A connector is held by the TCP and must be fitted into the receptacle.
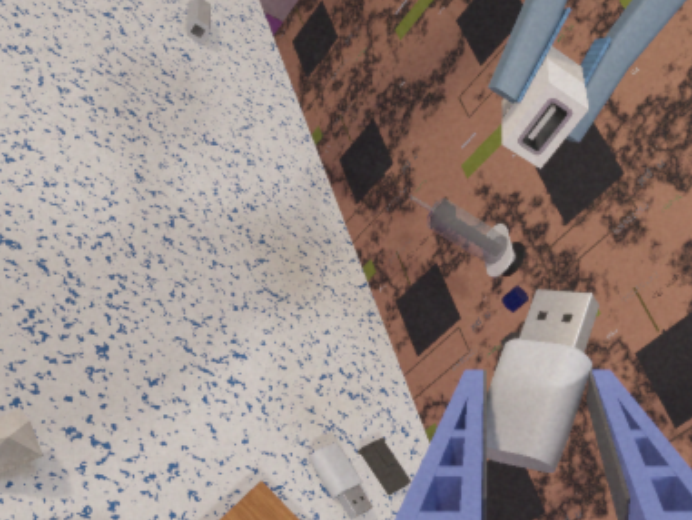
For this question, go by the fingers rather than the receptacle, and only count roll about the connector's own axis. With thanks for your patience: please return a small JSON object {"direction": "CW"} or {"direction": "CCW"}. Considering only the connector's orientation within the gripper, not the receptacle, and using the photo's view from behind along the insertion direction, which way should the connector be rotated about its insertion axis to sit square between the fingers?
{"direction": "CW"}
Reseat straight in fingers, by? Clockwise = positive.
+28°
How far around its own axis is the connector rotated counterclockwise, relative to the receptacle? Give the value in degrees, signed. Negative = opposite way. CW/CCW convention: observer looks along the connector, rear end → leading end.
-32
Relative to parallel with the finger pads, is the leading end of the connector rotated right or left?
right
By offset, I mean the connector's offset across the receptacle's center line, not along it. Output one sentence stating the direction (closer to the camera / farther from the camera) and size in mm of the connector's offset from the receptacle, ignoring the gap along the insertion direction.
The connector is 1 mm farther from the camera.
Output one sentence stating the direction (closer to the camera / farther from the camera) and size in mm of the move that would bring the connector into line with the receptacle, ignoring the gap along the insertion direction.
Move it 1 mm closer to the camera.
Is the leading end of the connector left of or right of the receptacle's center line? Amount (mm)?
right, 2 mm
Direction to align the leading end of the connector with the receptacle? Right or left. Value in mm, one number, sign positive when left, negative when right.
2
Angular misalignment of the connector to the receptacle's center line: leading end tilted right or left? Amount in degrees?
right, 22°
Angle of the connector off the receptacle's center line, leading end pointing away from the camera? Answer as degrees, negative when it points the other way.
-23
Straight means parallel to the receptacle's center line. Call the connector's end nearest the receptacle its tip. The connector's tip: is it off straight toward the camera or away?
Toward, by 23°.
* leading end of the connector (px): (568, 296)
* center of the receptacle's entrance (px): (544, 127)
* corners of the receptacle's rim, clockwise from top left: (552, 101), (569, 112), (537, 152), (520, 141)
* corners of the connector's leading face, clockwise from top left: (536, 288), (592, 292), (600, 304), (545, 300)
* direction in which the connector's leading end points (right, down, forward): [0.33, -0.90, 0.29]
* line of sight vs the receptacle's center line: 28°
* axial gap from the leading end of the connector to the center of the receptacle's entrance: 64 mm
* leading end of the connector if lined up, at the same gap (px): (558, 292)
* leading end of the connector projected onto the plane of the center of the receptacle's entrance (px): (551, 130)
